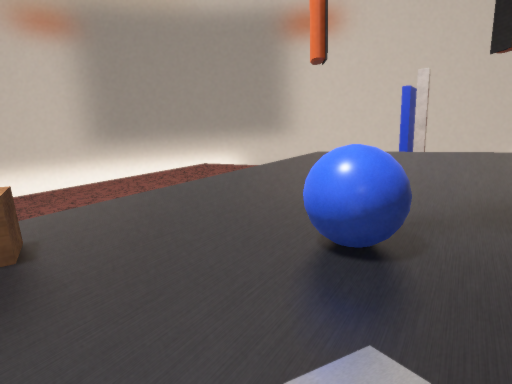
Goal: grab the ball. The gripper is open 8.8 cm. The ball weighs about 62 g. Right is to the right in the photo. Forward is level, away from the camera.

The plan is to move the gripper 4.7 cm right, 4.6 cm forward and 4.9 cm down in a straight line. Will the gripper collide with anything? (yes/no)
no
